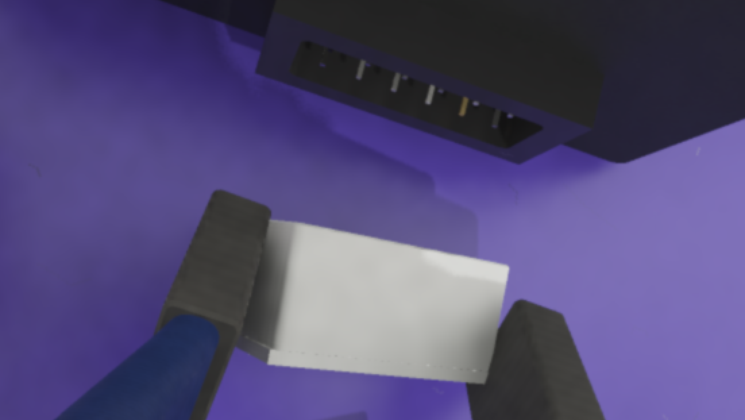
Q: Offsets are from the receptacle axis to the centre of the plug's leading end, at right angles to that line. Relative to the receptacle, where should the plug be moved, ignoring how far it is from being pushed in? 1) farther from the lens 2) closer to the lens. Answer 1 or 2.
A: 2
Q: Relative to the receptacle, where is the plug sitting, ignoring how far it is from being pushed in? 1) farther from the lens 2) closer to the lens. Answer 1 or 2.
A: 1
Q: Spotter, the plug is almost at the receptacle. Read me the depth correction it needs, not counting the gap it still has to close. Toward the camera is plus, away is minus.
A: +3 mm
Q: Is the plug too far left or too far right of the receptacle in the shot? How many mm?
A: Right, 2 mm
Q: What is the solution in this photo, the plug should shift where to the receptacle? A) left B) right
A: A
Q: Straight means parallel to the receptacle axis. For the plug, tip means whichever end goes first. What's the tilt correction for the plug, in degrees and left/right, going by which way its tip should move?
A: 4° right
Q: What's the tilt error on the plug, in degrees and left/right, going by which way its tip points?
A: 4° left
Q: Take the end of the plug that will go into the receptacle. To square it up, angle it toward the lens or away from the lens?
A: Away from the lens
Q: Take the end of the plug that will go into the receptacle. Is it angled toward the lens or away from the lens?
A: Toward the lens
